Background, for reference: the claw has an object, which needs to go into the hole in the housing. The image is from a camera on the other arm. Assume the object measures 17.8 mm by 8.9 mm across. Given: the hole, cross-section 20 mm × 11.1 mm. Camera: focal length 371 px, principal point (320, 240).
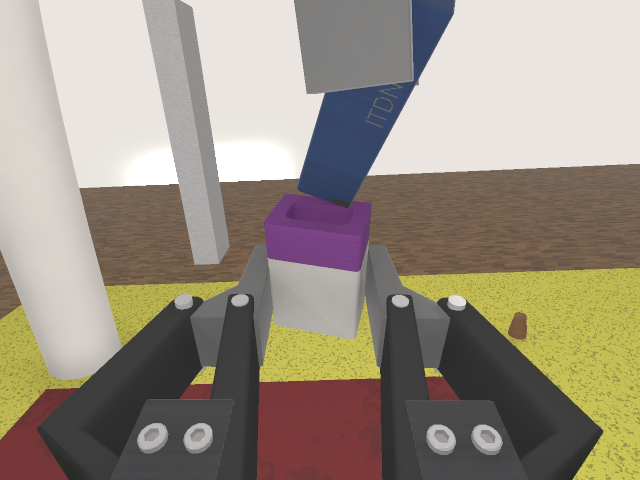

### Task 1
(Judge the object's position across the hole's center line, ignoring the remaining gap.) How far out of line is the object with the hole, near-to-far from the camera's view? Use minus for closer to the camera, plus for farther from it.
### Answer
+7.5 mm
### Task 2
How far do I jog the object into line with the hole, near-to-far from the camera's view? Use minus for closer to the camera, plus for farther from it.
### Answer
-7.5 mm
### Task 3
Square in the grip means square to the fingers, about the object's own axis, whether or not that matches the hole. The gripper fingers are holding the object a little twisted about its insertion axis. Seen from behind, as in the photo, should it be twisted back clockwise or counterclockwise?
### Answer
Clockwise
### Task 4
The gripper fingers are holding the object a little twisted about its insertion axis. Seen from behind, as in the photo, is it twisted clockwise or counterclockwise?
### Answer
Counterclockwise
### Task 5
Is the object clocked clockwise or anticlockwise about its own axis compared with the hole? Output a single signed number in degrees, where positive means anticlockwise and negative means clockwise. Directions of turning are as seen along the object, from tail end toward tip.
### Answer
2.9
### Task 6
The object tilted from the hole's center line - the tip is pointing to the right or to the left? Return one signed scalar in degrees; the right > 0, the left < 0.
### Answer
-13.9
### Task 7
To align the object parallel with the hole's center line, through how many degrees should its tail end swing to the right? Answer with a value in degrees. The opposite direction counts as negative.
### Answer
-13.9
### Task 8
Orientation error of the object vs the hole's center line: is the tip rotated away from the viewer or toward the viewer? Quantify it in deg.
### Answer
27.3 deg away
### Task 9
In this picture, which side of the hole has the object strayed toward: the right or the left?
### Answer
It has strayed toward the right.
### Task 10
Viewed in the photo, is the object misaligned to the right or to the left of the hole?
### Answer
Right
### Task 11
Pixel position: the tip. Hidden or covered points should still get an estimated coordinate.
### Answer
(325, 189)
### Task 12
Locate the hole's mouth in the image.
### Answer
(319, 212)
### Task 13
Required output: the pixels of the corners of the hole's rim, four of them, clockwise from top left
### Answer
(294, 201), (355, 208), (348, 225), (282, 217)
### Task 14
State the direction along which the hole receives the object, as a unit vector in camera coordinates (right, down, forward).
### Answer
[0.01, 0.84, 0.54]
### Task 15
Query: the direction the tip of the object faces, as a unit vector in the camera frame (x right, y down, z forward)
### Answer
[-0.23, 0.48, 0.85]
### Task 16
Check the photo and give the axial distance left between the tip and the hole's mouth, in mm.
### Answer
4.2
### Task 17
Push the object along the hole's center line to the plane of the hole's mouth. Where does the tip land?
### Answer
(325, 201)
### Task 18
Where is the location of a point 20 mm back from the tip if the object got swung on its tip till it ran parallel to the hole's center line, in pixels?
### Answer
(325, 126)
